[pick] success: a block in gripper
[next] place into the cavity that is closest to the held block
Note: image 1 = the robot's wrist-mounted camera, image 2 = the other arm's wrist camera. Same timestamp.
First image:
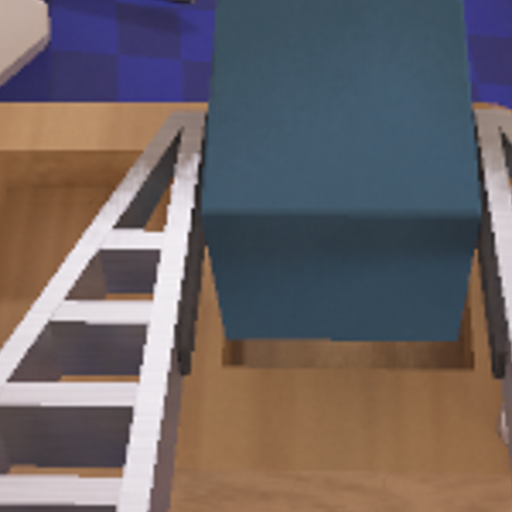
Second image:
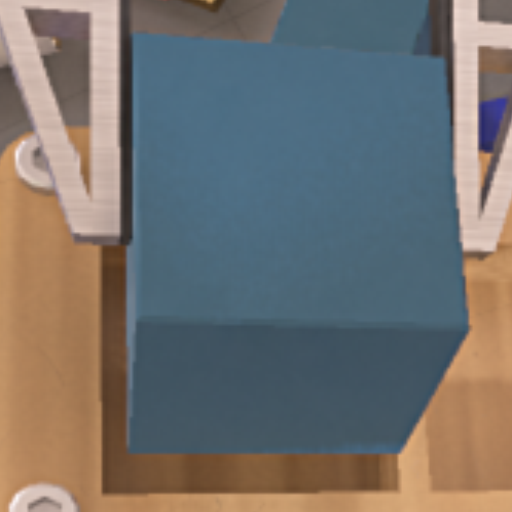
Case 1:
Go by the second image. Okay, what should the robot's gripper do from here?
It's lined up and straight, so push it straight in.
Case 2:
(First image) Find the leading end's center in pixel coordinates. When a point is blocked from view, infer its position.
(340, 237)
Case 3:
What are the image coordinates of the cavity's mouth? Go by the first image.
(346, 253)
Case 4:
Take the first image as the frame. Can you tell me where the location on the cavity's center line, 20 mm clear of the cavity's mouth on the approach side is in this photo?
(346, 177)
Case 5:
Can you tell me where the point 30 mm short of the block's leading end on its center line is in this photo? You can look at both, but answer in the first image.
(339, 108)
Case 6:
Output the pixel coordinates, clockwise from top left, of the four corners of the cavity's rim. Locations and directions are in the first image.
(234, 151), (458, 151), (475, 370), (221, 367)
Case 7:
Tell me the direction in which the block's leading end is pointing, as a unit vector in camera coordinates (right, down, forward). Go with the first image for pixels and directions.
[0.05, 0.60, 0.80]
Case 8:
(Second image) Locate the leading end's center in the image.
(262, 332)
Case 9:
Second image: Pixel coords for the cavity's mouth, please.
(250, 358)
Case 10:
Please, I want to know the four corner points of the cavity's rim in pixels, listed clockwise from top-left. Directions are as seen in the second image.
(100, 225), (381, 237), (400, 492), (101, 494)
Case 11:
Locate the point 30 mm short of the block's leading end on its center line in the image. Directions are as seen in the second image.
(297, 192)
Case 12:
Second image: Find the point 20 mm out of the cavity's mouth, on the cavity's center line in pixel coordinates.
(269, 277)
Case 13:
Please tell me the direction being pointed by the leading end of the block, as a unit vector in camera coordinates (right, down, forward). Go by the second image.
[-0.28, 0.33, 0.90]
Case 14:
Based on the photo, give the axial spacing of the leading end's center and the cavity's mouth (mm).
6 mm
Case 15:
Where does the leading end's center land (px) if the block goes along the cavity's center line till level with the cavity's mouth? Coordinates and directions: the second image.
(257, 354)
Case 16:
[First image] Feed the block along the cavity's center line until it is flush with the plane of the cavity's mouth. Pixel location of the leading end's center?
(340, 257)
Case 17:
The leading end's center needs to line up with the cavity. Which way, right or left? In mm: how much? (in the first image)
Right, 1 mm
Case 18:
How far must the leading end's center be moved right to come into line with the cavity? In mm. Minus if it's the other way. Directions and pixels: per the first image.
1
